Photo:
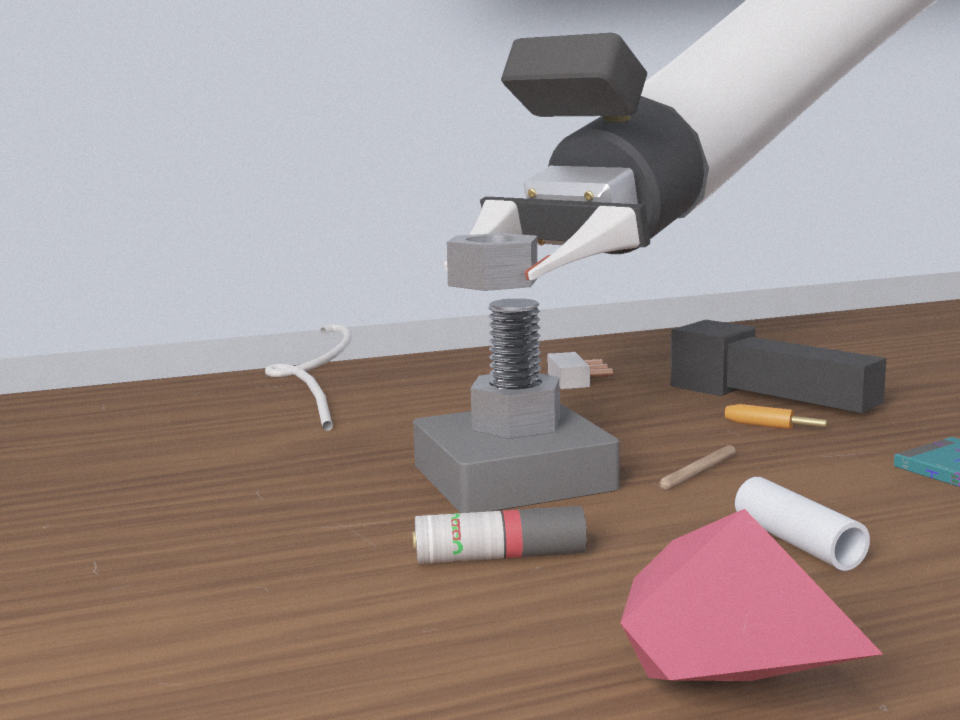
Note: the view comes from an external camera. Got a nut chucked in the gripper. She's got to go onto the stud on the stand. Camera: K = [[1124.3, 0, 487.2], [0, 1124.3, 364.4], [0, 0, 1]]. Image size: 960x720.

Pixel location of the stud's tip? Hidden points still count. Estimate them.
(513, 302)

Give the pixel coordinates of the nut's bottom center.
(493, 282)

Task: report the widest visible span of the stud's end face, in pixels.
48 px

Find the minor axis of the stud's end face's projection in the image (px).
9 px

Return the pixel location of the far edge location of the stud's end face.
(513, 298)

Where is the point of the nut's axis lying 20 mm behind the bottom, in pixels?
(492, 239)

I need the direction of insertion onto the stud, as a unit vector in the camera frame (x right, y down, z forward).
[0.03, 0.97, 0.24]

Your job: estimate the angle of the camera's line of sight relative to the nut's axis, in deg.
80°

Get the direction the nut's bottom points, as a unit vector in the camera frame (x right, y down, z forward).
[0.02, 0.97, 0.24]

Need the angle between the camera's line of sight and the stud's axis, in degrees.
79°

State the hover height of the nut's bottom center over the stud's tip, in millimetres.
8 mm

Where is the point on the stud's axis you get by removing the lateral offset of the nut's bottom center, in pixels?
(513, 286)

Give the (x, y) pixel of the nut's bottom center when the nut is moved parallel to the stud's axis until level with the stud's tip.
(493, 299)

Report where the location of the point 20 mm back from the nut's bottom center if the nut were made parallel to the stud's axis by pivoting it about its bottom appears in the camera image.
(492, 239)

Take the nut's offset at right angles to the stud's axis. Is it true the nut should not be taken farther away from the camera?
Yes

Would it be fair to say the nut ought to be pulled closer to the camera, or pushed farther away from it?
pulled

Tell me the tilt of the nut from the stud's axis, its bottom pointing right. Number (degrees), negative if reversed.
-1
